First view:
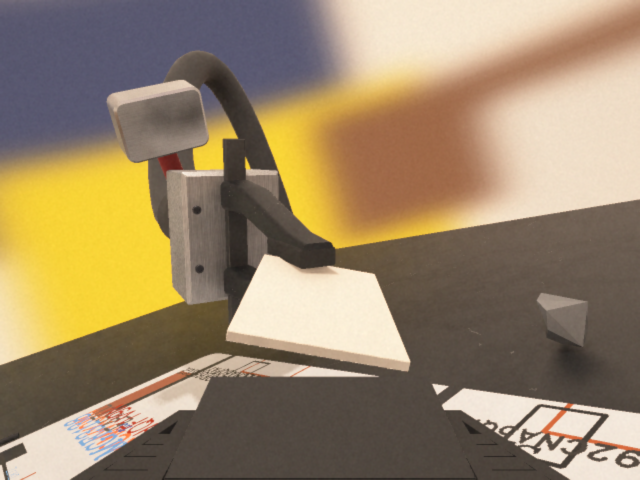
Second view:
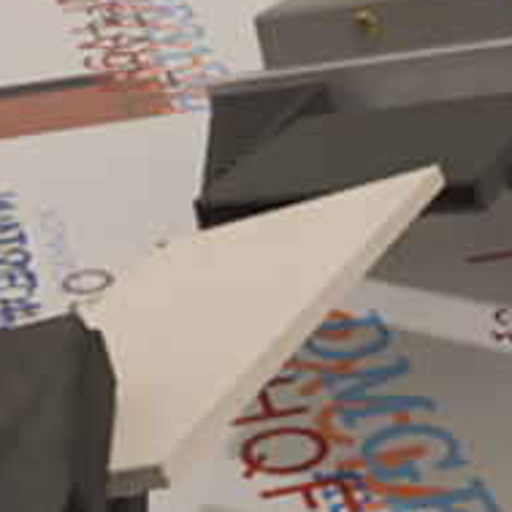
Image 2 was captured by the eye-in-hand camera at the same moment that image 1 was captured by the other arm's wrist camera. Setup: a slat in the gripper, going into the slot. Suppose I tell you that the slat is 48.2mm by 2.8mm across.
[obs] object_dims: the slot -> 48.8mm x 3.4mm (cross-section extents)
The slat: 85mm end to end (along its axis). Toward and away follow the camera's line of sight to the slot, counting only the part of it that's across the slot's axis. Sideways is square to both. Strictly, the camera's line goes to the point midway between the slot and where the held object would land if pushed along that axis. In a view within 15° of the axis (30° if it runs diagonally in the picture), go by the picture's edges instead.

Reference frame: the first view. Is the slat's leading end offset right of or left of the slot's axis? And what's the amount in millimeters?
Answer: 0.4 mm left
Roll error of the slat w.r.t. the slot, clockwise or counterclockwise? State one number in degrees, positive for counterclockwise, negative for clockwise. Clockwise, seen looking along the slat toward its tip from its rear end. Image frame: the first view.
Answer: 10
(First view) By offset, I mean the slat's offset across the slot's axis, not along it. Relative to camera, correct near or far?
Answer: Far
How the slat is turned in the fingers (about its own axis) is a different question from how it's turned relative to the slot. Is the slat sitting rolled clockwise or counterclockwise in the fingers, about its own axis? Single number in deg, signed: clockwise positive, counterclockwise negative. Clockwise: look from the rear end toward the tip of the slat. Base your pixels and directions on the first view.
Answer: -10
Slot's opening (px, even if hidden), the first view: (319, 387)
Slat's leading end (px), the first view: (318, 351)
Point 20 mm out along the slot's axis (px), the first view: (319, 350)
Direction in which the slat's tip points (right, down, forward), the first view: [0.00, 0.20, -0.98]
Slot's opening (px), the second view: (330, 206)
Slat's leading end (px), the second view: (299, 213)
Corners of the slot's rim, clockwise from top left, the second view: (197, 207), (474, 184), (478, 205), (202, 226)
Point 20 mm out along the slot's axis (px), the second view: (281, 253)
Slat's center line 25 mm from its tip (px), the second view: (229, 277)
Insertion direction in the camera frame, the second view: [0.46, -0.37, 0.80]
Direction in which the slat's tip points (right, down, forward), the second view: [0.46, -0.37, 0.80]
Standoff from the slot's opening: 12.2 mm
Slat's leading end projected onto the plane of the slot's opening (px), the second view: (328, 186)
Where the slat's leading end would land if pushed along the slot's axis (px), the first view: (318, 373)
